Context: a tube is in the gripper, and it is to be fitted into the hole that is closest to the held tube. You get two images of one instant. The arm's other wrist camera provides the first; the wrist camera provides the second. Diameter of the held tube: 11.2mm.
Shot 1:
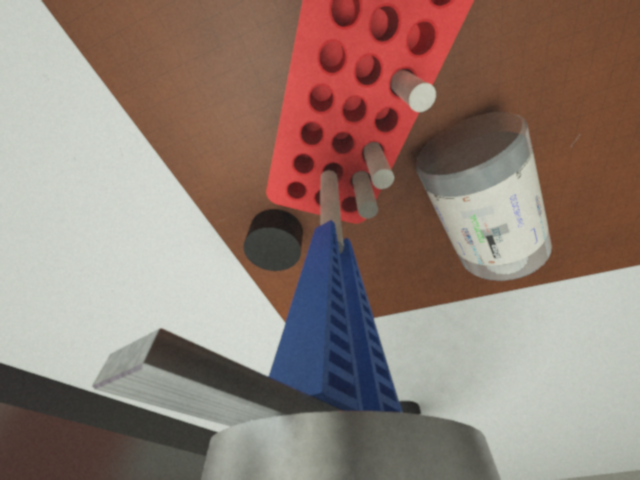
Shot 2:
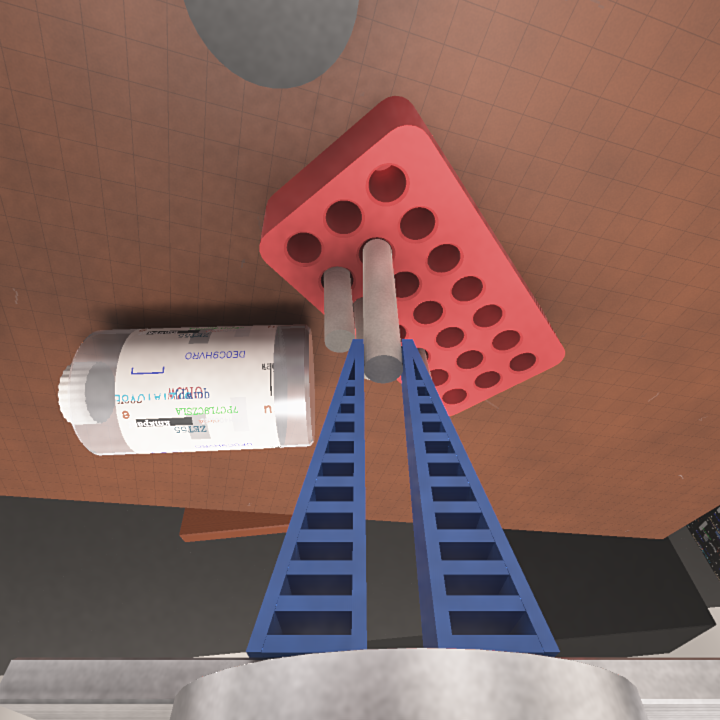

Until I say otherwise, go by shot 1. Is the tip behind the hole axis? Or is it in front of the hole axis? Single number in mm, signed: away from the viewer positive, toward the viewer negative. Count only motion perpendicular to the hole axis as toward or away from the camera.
+1.7

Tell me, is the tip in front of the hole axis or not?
No

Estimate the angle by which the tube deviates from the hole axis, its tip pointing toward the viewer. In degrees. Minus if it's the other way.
+4

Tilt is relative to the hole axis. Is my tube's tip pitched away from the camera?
No.
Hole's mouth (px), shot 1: (333, 173)
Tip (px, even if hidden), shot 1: (328, 177)
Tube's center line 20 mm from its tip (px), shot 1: (329, 194)
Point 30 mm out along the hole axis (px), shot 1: (334, 195)
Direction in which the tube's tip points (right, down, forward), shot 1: [0.00, -0.68, 0.73]
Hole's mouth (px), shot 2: (375, 254)
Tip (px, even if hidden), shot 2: (377, 250)
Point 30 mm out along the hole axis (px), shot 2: (383, 300)
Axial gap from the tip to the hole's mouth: 2.6 mm
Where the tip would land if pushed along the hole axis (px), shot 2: (376, 247)
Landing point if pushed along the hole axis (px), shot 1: (328, 175)
